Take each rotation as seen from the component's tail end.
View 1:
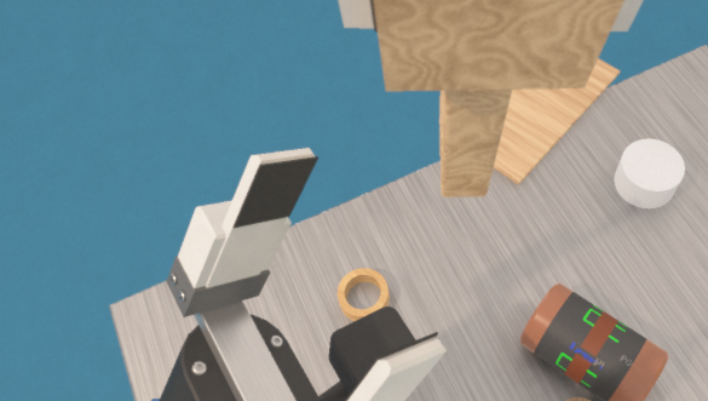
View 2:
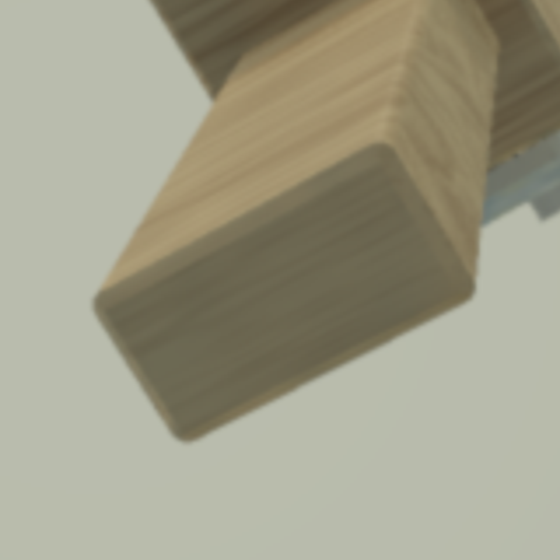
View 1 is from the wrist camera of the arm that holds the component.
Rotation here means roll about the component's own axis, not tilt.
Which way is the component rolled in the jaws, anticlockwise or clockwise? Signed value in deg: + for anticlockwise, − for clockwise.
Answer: 2
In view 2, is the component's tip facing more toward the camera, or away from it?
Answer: Toward
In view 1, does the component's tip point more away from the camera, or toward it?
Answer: Away
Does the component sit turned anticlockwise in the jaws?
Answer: Yes
